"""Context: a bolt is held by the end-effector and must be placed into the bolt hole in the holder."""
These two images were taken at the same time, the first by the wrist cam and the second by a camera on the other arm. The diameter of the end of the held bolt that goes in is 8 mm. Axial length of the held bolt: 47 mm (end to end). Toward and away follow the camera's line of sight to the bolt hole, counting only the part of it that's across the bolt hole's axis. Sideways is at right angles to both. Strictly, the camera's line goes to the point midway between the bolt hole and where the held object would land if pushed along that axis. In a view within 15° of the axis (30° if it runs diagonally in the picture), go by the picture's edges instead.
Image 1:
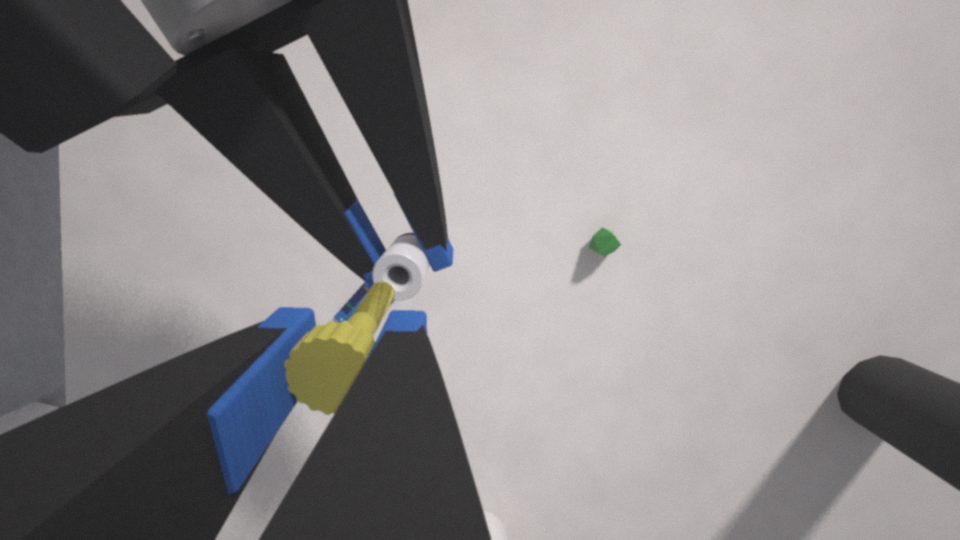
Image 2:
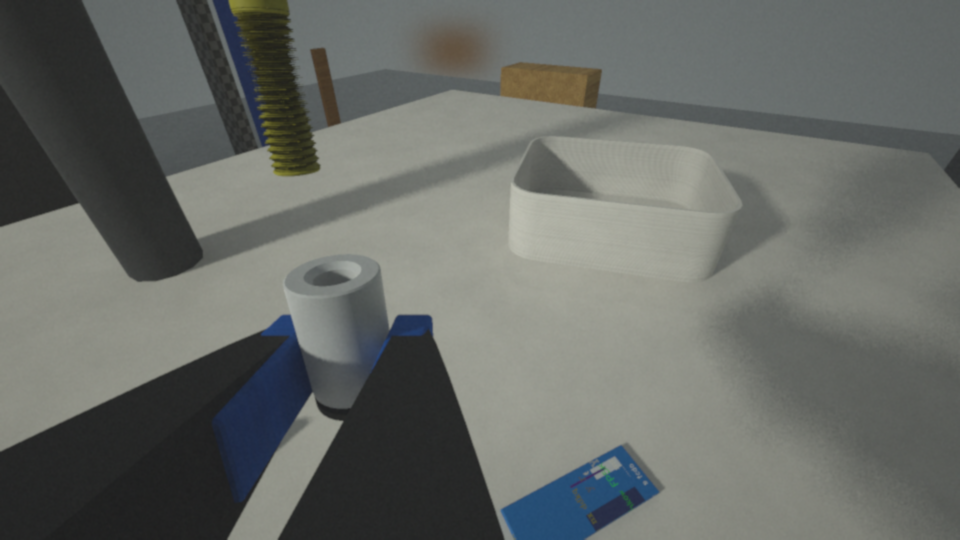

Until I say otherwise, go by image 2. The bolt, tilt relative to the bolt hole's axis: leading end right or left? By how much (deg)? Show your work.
Leading end at (297, 171)
20 mm back along its center line: (267, 39)
If it were straight, that would be at (267, 39)
The difference has a component of 0.0 px left
At about 7.3 px/mm, that's 0.0 / 7.3 = 0.0 mm
Its tail end leans asin(0.0 / 20) = 0° that way
Answer: 0 degrees

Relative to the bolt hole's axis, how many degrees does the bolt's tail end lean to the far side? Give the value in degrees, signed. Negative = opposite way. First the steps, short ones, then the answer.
Leading end at (297, 171)
20 mm back along its center line: (267, 39)
If it were straight, that would be at (267, 39)
The difference has a component of 0.0 px to the near side
At about 0.54 px/mm, that's 0.0 / 0.54 = 0.0 mm
Its tail end leans asin(0.0 / 20) = 0° that way
Answer: 0

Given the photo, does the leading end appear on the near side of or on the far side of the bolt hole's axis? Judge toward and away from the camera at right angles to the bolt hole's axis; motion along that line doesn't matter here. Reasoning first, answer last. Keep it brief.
Image 2: leading end at (297, 171), bolt hole at (332, 272)
Image 1: leading end at (383, 291), bolt hole at (397, 277)
Let g be the gap along the axis, d the offset away from image 2's camera, and s the offset to the right in image 2
s ≈ -2.3 mm
In image 2 it looks 18.6 mm out along the axis: 0.9 g + 0.43 d + 0.01 s = 18.6
In image 1 it looks -1.6 mm across the axis (right is positive): 0.98 d - 0.21 s = -1.6
Solving: g = 21.7 mm, d = -2.1 mm
Answer: Near side

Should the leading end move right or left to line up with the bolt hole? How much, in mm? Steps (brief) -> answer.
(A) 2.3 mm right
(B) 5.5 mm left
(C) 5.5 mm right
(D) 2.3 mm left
Leading end at (297, 171), bolt hole at (332, 272)
Gap along the axis ≈ 21.6 mm
Pushed straight in, it lands at (322, 279)
Its miss has a component of 11.9 px left
Scale that way ≈ 5.24 px/mm
Offset = 11.9 / 5.24 = 2.3 mm
Answer: A
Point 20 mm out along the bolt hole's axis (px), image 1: (385, 298)
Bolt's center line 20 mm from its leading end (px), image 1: (366, 319)
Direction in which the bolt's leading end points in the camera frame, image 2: [0.01, 0.89, 0.46]
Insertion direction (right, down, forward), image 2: [0.01, 0.89, 0.46]
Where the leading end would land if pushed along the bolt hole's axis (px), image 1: (397, 269)
